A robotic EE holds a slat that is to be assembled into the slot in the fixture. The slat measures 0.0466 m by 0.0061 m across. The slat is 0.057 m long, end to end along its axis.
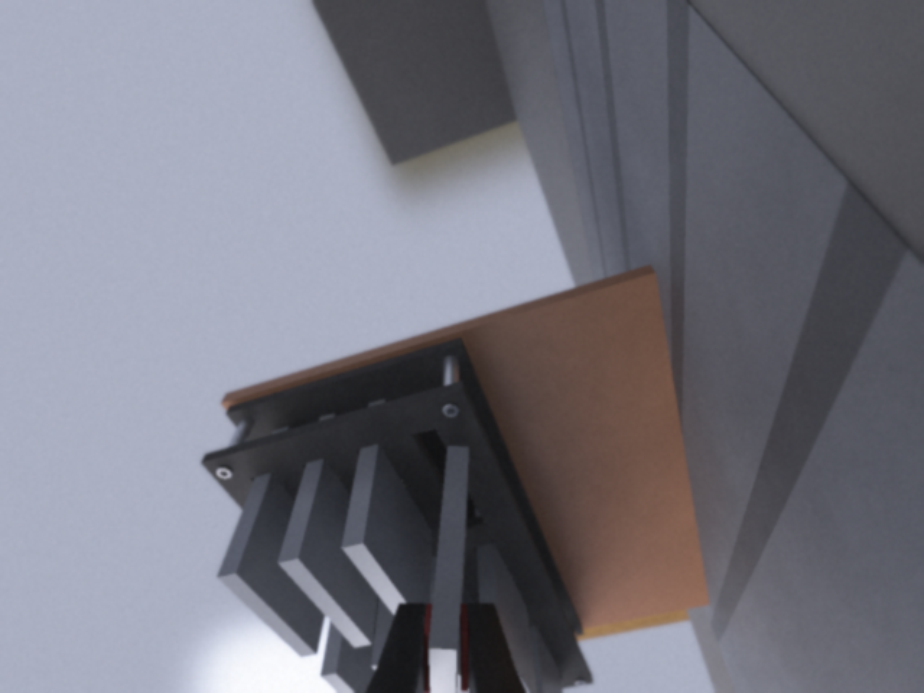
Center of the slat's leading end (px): [457, 496]
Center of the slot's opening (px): [451, 483]
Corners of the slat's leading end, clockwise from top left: [448, 445], [468, 446], [465, 540], [447, 539]
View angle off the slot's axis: 49°
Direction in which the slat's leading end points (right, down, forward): [0.05, -0.60, 0.80]
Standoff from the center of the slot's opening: 5 mm
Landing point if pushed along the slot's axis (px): [457, 483]
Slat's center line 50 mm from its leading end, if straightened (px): [458, 660]
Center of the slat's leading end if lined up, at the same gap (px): [451, 496]

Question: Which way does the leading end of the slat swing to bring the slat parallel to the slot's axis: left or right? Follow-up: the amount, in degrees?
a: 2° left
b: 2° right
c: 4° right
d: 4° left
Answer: d

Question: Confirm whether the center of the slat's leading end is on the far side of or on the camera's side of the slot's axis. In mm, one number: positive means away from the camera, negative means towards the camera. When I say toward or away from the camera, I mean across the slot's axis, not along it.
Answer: 0

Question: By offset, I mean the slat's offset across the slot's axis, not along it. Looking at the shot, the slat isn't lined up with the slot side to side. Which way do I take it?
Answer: Left

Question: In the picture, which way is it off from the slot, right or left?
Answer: right

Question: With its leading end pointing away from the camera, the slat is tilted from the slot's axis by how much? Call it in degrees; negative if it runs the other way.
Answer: -2

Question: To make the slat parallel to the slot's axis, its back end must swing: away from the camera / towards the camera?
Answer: Towards

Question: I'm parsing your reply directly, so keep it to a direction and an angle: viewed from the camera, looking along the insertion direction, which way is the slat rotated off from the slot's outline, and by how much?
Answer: clockwise 20°

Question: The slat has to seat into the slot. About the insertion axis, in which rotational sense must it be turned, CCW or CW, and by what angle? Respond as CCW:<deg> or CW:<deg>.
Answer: CCW:20
